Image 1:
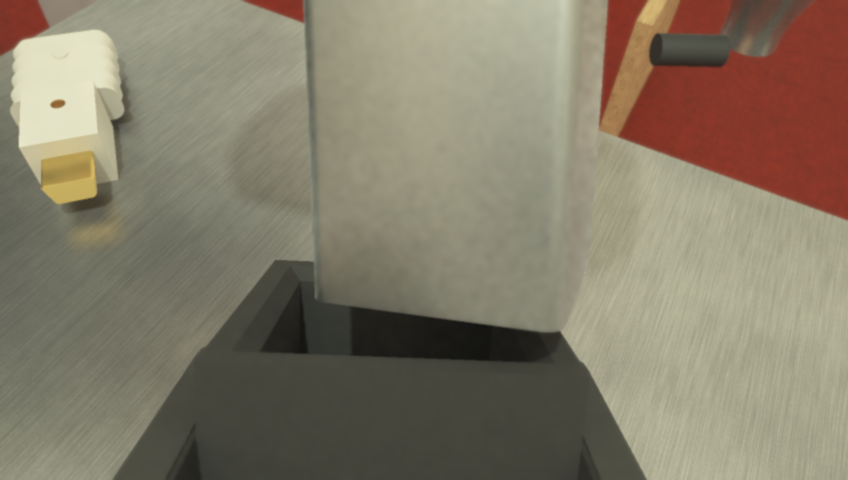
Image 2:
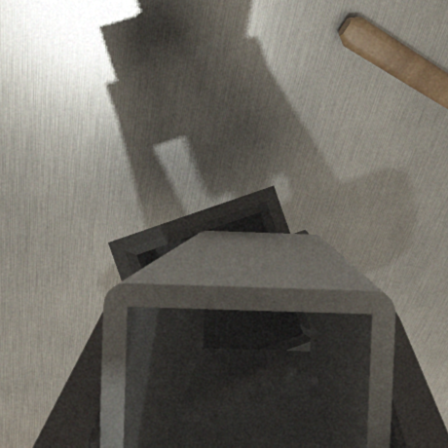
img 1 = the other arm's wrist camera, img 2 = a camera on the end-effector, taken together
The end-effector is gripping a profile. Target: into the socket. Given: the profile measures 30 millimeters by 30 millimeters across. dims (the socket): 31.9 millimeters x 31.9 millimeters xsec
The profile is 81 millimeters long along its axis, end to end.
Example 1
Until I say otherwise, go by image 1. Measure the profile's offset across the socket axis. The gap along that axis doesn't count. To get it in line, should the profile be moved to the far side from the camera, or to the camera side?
To the far side from the camera, 2 mm.
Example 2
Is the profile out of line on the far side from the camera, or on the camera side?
On the camera side, 2 mm.
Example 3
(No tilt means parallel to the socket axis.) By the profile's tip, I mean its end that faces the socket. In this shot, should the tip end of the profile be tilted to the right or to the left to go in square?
It should be tilted to the left.
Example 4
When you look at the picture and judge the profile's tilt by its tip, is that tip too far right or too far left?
The tip is too far right.
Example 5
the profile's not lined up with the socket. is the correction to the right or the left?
to the left
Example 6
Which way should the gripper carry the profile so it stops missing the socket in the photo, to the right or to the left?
It should carry it to the left.
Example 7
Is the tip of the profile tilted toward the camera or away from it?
away
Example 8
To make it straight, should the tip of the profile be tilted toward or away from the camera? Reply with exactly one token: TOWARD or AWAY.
TOWARD
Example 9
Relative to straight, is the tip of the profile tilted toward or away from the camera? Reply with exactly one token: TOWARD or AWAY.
AWAY
